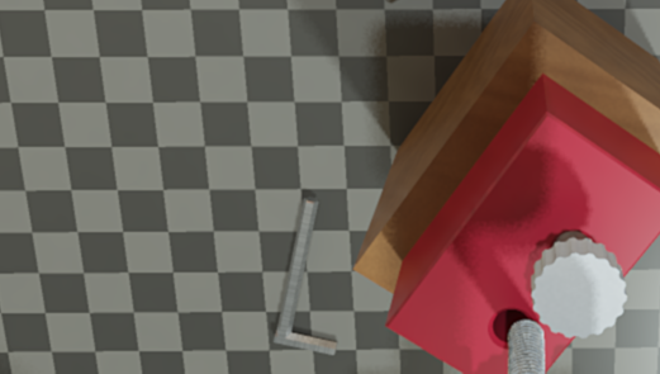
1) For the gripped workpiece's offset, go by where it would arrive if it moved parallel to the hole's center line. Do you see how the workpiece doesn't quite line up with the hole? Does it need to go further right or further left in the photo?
It needs to go further left.

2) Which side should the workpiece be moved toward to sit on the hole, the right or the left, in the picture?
left
